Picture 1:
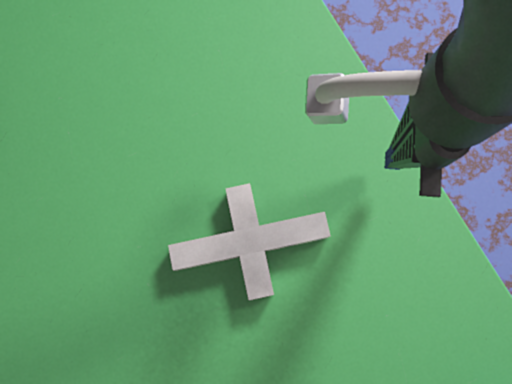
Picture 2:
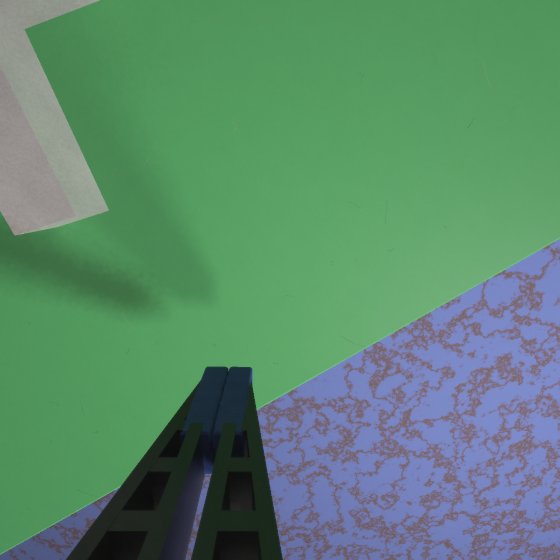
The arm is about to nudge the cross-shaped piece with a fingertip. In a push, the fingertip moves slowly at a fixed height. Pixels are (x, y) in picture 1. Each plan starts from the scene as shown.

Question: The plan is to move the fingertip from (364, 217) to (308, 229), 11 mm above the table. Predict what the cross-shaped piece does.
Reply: It slides along with almost no turn.

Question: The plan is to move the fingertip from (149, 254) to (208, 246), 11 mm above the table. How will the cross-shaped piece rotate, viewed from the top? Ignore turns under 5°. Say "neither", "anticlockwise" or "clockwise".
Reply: neither

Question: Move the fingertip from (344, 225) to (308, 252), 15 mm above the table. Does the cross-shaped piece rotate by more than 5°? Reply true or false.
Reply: true

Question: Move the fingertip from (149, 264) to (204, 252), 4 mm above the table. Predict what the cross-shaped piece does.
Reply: It slides along with almost no turn.

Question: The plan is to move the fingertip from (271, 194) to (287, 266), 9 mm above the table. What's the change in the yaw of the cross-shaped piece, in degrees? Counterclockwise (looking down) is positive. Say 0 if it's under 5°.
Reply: -39

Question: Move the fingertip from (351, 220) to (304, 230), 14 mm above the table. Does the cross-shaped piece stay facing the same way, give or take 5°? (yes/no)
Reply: yes
